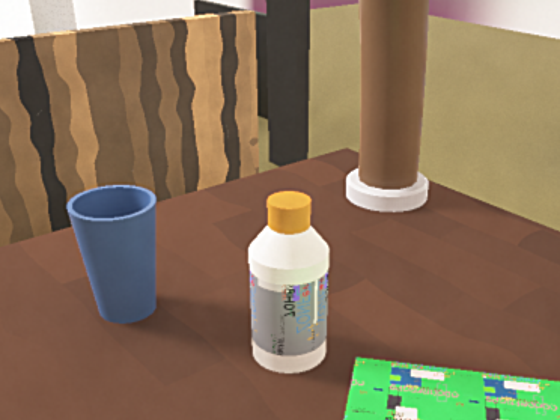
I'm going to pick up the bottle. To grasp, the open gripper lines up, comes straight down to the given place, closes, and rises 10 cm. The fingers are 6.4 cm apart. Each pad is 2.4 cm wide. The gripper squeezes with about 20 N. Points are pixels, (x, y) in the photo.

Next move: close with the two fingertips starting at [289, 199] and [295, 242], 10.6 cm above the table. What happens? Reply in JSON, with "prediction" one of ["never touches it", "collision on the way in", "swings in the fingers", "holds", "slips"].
{"prediction": "holds"}
